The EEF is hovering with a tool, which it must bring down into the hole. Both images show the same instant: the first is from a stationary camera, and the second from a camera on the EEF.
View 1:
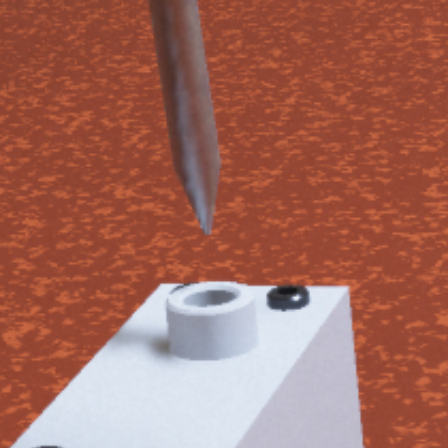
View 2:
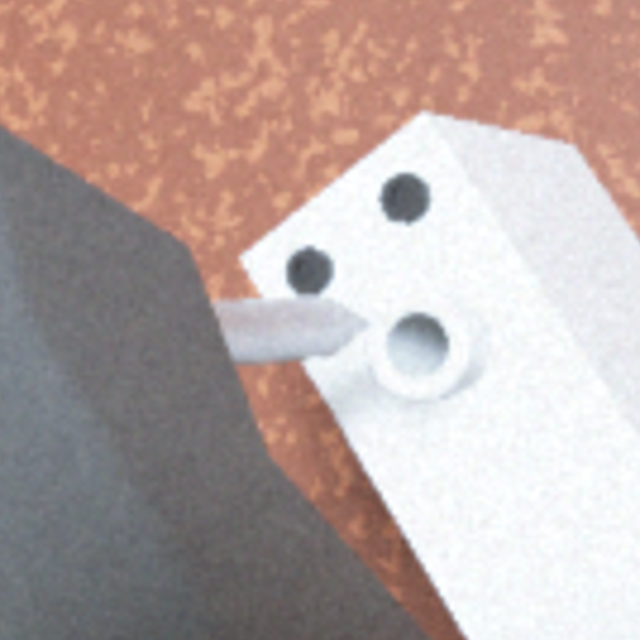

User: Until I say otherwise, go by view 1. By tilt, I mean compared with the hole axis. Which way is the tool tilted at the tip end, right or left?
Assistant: Right
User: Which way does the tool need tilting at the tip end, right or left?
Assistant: Left
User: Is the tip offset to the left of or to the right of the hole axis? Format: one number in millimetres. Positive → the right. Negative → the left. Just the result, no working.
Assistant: 0.5
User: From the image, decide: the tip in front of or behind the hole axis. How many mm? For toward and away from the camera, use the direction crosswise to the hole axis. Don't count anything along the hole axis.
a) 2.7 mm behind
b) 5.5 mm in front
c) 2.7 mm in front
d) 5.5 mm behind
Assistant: a
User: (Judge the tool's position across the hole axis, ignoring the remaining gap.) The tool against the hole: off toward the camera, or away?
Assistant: away
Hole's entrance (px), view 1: [209, 295]
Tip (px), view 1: [207, 233]
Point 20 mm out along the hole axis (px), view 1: [190, 116]
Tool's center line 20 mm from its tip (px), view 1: [180, 55]
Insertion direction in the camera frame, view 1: [0.11, 0.97, 0.20]
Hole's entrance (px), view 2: [414, 345]
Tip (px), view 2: [366, 323]
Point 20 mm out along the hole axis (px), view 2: [312, 350]
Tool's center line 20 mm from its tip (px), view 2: [247, 332]
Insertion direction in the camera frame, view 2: [0.62, -0.06, 0.78]
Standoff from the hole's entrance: 6.1 mm
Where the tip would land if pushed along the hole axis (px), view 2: [395, 322]
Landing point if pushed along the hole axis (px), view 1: [213, 286]
